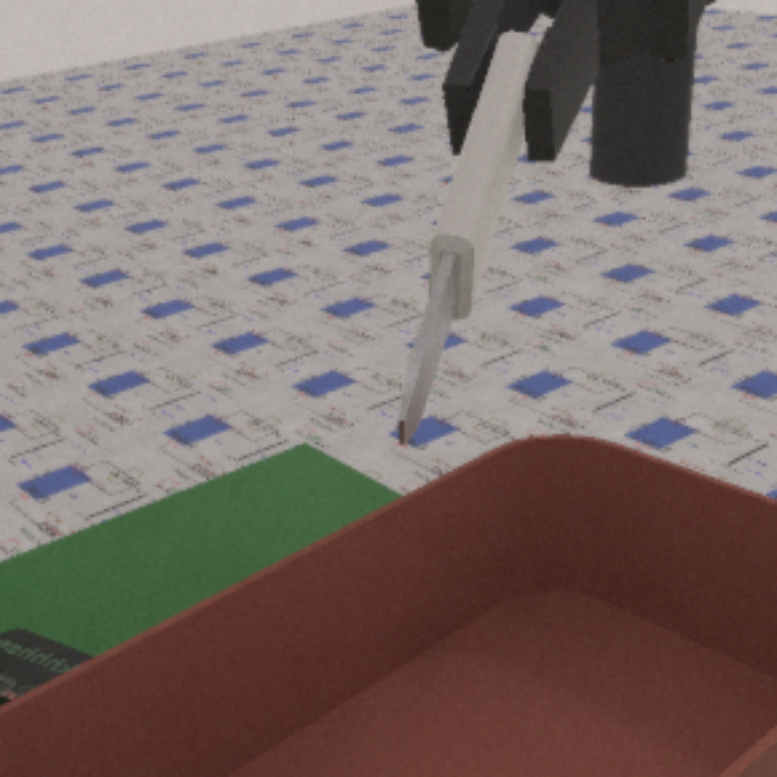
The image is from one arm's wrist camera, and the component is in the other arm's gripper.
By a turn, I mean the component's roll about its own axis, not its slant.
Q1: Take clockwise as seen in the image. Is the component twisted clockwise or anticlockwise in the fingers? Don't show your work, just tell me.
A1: clockwise
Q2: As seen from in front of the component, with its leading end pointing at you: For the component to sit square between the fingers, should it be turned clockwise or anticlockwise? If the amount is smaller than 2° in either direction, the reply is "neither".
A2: anticlockwise
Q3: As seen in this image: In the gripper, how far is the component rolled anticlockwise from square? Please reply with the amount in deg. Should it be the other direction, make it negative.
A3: -9
